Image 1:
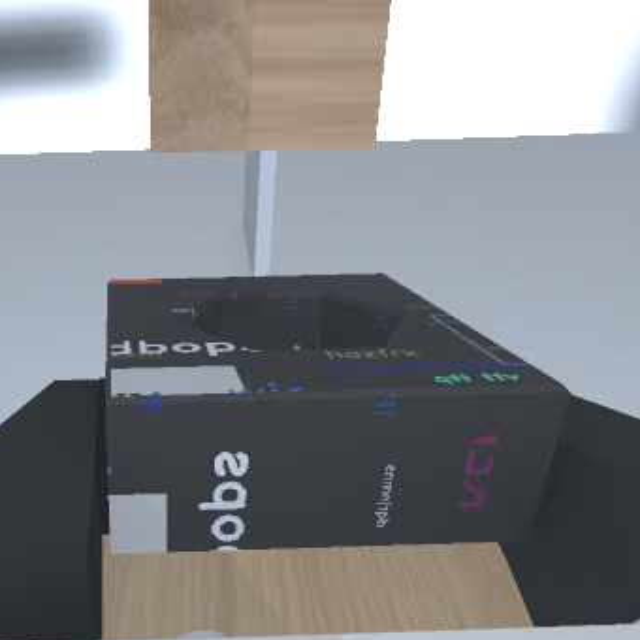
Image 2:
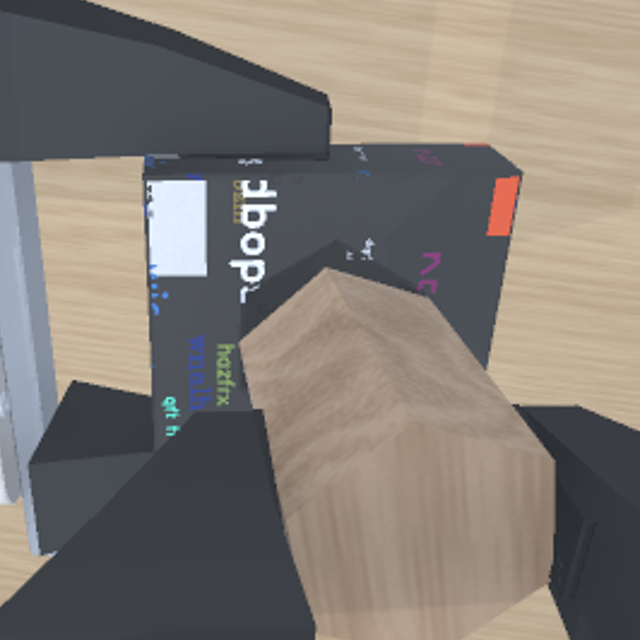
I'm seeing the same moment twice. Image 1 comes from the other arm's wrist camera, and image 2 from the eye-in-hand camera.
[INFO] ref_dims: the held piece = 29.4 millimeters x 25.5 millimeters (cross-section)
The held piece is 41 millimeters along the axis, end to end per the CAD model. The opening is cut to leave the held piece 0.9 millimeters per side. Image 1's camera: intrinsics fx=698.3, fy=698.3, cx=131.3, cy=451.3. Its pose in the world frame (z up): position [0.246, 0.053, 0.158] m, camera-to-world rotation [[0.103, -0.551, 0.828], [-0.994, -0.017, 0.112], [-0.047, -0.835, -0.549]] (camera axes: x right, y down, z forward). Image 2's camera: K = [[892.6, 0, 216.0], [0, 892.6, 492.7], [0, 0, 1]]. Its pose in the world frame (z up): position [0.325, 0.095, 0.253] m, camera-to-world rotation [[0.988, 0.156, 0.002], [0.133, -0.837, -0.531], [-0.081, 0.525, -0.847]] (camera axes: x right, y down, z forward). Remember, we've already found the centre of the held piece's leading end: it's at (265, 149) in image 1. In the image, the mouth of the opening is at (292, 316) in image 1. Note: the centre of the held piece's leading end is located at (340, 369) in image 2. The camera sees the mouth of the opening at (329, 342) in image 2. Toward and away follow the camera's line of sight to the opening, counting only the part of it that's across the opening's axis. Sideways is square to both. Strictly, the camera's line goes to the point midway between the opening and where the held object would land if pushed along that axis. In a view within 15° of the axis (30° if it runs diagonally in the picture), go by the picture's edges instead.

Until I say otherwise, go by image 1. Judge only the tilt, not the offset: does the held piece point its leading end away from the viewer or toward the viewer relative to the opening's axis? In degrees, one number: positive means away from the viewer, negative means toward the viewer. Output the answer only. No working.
-2.7
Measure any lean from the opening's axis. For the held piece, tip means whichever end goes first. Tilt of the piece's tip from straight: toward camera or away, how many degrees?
Toward, 2.7°
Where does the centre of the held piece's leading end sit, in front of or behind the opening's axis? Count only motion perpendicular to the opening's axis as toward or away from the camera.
in front
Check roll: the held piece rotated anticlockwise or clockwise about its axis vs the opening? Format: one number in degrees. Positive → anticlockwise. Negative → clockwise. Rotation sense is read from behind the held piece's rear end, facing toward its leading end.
11.8
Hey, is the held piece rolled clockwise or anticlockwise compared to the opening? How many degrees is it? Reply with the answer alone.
11.8 degrees anticlockwise
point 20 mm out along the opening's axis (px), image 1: (305, 161)
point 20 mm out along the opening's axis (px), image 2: (350, 401)
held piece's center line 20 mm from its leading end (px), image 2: (375, 444)
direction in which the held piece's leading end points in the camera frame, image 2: [-0.09, -0.55, 0.83]
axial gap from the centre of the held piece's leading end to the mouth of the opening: 21.6 mm
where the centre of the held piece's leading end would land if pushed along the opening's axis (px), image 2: (319, 309)
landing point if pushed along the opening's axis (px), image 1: (254, 321)
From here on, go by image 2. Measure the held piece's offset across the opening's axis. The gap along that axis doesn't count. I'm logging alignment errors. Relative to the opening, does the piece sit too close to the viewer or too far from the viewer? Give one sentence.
It sits too close to the viewer.
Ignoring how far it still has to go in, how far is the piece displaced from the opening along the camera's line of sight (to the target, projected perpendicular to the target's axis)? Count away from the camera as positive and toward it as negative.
-6.0 mm
